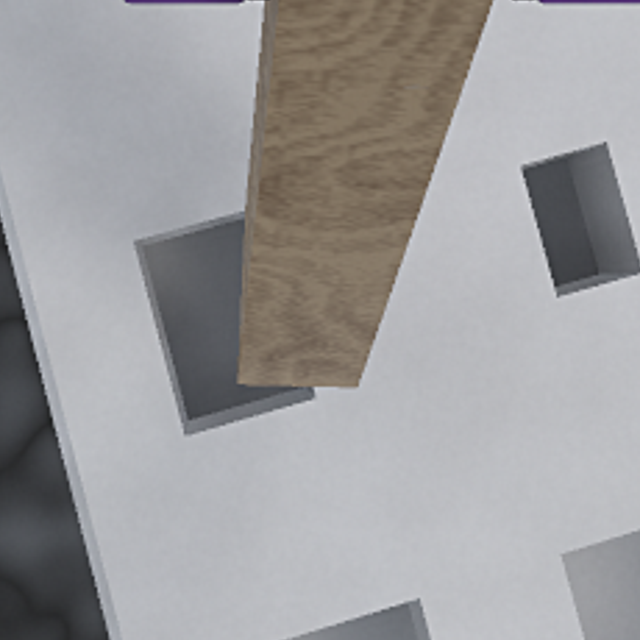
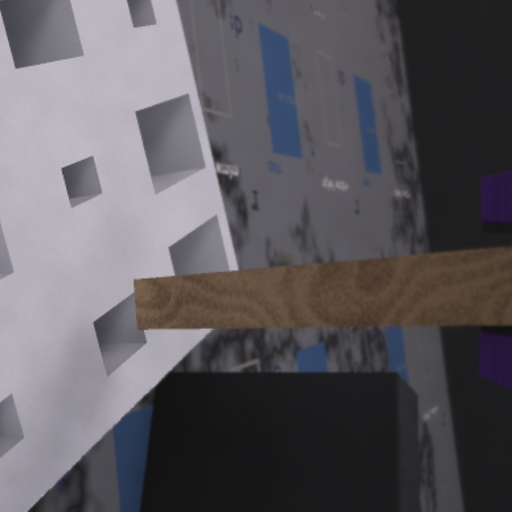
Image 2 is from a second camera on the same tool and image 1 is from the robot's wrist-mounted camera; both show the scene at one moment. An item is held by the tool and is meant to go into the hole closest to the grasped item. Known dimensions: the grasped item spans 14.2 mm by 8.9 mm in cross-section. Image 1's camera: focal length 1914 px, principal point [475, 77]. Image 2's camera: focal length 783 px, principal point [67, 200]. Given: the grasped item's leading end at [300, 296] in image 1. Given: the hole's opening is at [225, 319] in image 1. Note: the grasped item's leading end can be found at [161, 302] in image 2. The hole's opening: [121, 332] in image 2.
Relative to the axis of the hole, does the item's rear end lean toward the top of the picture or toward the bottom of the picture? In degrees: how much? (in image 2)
0.7 degrees down
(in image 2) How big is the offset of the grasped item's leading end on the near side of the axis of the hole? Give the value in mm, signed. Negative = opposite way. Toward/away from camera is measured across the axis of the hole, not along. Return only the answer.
+2
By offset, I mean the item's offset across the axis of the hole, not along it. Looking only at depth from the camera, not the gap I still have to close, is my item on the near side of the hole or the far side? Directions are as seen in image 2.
It's on the near side.
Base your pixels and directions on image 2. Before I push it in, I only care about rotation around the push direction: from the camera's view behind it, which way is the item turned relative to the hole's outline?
Clockwise
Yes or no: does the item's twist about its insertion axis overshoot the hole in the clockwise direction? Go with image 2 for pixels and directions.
Yes
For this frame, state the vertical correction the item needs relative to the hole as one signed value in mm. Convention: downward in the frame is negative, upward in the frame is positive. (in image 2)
-5 mm
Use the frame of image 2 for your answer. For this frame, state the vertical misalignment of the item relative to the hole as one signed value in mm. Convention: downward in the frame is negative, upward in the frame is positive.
+5 mm
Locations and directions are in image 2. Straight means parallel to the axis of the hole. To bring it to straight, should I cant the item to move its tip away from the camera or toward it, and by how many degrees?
Tip toward the camera, 16.5°
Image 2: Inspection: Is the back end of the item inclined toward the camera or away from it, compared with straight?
The back end is inclined 16.5° toward the camera.
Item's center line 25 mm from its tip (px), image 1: [322, 186]
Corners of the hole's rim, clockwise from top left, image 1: [133, 241], [264, 205], [316, 398], [185, 436]
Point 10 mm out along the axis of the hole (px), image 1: [225, 322]
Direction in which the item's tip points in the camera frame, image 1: [-0.14, 0.39, 0.91]
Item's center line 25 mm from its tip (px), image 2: [271, 296]
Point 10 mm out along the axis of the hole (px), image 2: [166, 331]
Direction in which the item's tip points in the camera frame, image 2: [-0.61, 0.14, 0.78]
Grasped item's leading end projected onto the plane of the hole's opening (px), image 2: [113, 304]
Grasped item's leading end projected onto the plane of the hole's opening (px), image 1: [294, 295]
